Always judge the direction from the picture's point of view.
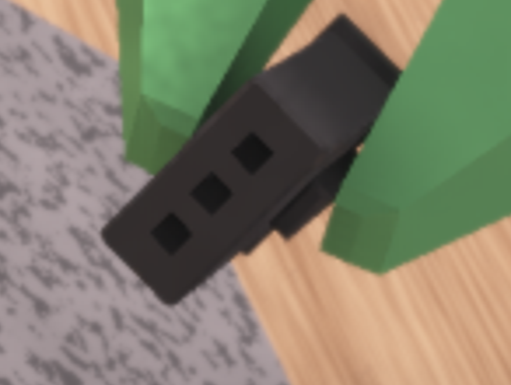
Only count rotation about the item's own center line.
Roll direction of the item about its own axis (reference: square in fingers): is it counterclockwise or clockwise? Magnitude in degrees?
22 deg clockwise

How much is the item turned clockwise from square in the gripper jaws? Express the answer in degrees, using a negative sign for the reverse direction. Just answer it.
22
